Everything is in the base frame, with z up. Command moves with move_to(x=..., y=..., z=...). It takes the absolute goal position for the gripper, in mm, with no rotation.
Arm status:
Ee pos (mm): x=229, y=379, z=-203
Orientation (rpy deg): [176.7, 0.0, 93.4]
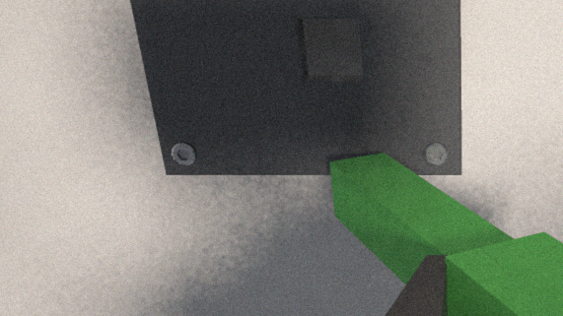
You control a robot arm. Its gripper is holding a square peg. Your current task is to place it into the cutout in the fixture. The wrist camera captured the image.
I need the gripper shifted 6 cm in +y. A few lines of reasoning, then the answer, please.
Now at x=229, y=379, z=-203
Move by x=0, y=60, z=0
x: 229 + 0 = 229
y: 379 + 60 = 439
z: -203 + 0 = -203
So: move_to(x=229, y=439, z=-203)
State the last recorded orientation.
[176.7, 0.0, 93.4]
